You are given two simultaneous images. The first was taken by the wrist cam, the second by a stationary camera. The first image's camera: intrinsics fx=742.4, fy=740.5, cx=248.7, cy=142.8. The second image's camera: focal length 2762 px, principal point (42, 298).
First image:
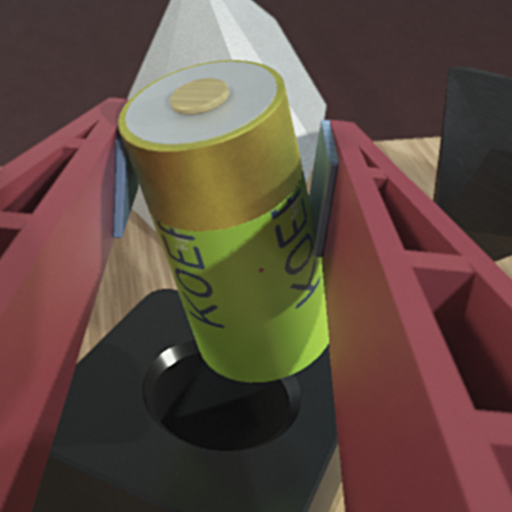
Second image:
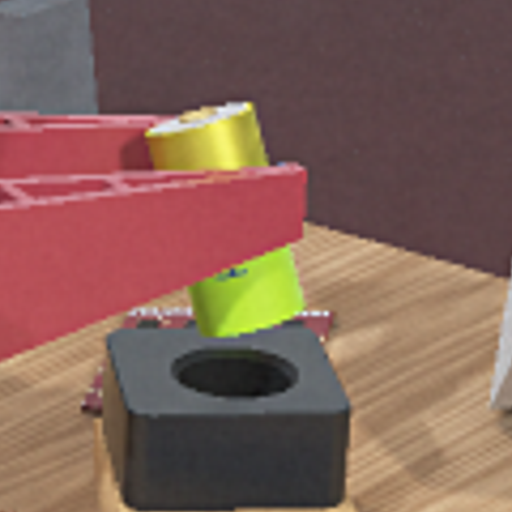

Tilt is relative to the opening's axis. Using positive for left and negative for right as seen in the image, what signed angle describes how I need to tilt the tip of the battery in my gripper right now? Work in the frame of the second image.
17.5°
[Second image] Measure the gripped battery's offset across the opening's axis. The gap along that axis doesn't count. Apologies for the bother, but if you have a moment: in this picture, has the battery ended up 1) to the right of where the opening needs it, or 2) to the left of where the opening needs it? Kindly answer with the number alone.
1
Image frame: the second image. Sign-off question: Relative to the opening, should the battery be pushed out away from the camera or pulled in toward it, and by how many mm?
Out away from the camera, 6 mm
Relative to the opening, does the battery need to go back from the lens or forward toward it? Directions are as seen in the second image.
Back from the lens, 6 mm.
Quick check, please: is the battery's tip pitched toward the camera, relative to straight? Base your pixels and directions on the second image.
Yes
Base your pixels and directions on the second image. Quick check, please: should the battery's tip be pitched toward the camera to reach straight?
No
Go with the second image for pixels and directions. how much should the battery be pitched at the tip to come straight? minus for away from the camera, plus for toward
-10.1°
